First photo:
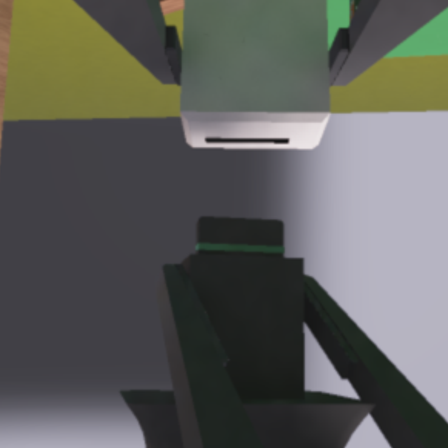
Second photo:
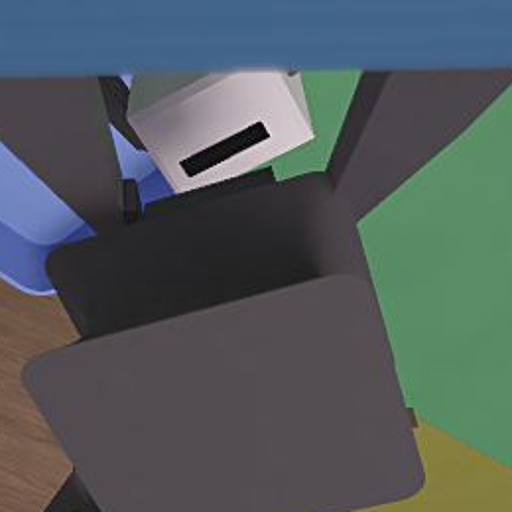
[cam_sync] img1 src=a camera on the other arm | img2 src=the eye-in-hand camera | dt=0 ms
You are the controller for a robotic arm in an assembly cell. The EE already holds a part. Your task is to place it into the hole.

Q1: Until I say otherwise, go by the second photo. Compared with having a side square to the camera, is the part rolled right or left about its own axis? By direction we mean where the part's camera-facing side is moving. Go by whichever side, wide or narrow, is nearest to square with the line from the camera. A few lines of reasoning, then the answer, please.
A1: Across its tip, its midline runs from (176, 211) to (266, 184)
Square to the camera, that would run from (173, 200) to (268, 195)
So it's rolled about 15° left
Final answer: left
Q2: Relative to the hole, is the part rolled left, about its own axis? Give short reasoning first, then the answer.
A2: Across its tip, its midline runs from (176, 211) to (266, 184)
Matched to the hole, that would run from (179, 218) to (263, 177)
So it's rolled about 11° right
Final answer: no
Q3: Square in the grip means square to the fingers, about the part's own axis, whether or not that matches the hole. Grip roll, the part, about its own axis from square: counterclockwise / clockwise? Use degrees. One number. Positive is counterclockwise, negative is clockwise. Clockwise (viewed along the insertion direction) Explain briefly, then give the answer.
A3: Across its tip, its midline runs from (176, 211) to (266, 184)
Square in the fingers, that would run from (173, 199) to (268, 197)
So it's rolled about 18° counterclockwise
Final answer: 18
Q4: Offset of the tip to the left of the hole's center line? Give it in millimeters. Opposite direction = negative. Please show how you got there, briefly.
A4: Tip at (220, 198), hole at (224, 149)
Gap along the axis ≈ 18.7 mm
Pushed straight in, it lands at (218, 153)
Its miss has a component of 5.9 px left
Scale that way ≈ 4.72 px/mm
Offset = 5.9 / 4.72 = 1.3 mm
Final answer: 1.3
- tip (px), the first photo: (240, 219)
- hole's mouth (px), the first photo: (247, 140)
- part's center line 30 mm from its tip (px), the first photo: (238, 358)
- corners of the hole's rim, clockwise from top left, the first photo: (204, 137), (290, 138), (288, 143), (205, 143)
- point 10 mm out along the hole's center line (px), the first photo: (247, 182)
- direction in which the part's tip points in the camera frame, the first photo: [0.01, -0.96, 0.29]
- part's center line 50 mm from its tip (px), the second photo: (229, 369)
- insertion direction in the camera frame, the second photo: [0.01, -0.60, 0.80]
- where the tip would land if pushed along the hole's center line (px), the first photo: (241, 140)
